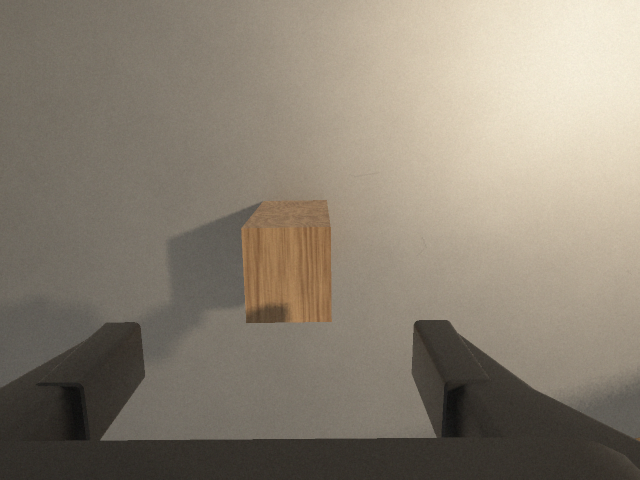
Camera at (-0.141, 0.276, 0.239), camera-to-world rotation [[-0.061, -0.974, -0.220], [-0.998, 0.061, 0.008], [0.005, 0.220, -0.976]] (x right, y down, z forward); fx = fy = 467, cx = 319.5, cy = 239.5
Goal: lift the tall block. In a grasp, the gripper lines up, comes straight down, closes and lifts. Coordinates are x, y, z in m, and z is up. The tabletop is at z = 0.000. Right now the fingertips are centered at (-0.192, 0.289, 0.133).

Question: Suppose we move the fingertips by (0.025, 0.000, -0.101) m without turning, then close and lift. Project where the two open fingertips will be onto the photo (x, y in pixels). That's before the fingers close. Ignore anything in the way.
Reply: (218, 195) and (366, 194)

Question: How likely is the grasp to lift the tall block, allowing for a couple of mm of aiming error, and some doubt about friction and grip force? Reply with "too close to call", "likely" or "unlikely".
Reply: too close to call

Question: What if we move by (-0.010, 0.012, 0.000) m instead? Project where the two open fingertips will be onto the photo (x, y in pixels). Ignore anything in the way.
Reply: (101, 389) and (365, 387)

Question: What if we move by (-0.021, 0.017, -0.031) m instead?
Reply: (134, 371) and (340, 370)

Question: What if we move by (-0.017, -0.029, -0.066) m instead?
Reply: (285, 310) and (454, 309)

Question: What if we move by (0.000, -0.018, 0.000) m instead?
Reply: (218, 346) and (487, 344)
